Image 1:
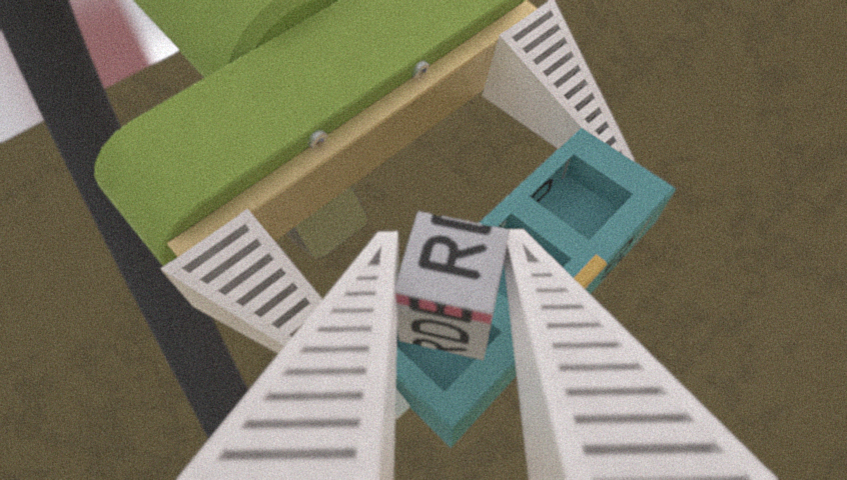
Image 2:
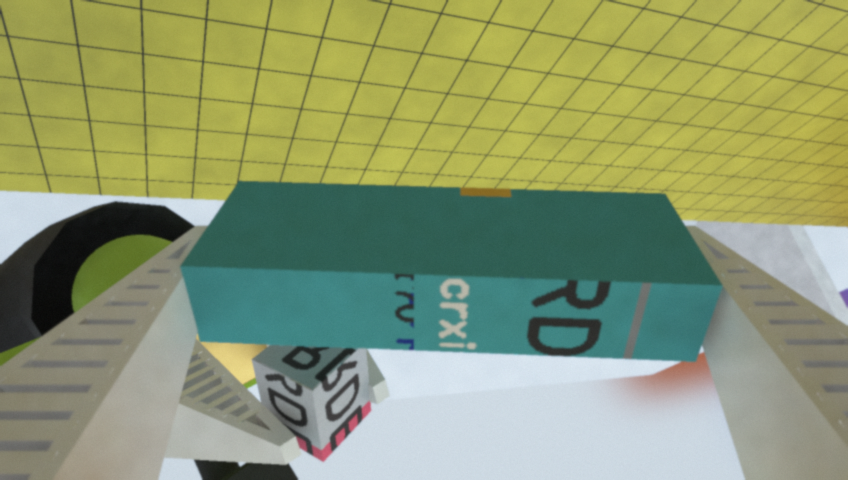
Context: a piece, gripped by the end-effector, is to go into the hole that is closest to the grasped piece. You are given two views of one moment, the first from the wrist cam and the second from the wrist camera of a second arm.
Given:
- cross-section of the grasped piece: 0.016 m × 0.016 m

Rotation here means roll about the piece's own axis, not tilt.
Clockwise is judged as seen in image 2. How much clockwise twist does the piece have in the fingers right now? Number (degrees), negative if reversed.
-15
